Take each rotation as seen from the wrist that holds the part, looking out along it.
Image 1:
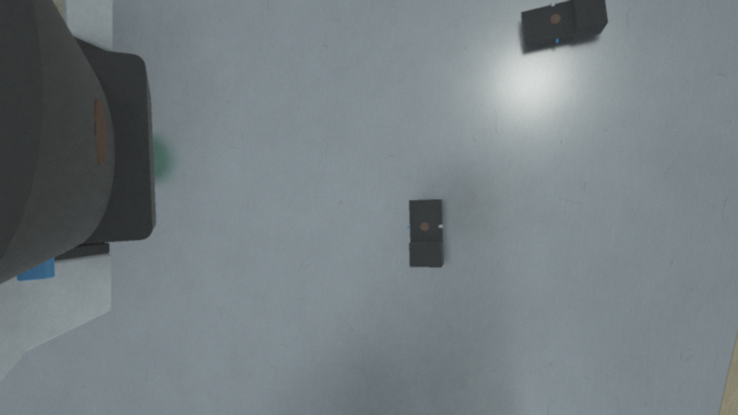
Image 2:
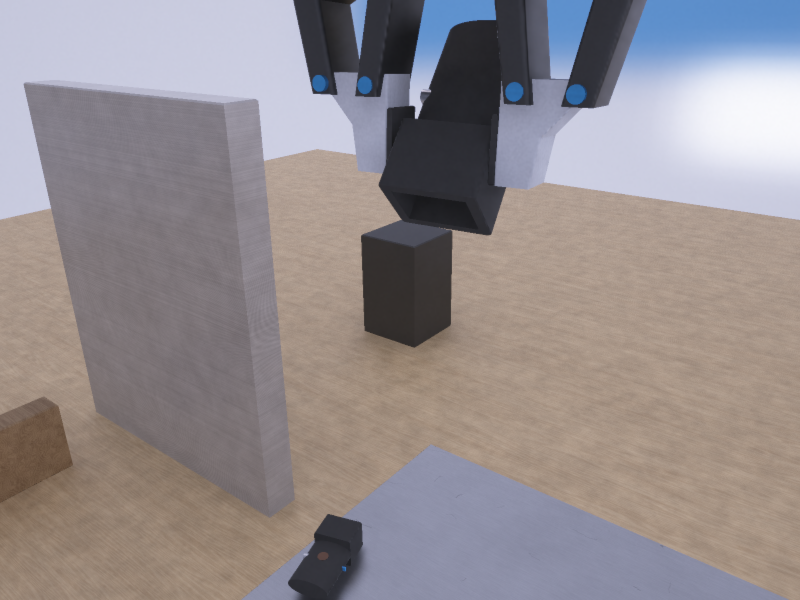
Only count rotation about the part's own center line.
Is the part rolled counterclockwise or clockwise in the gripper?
counterclockwise
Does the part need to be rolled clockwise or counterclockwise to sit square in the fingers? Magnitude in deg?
2° clockwise
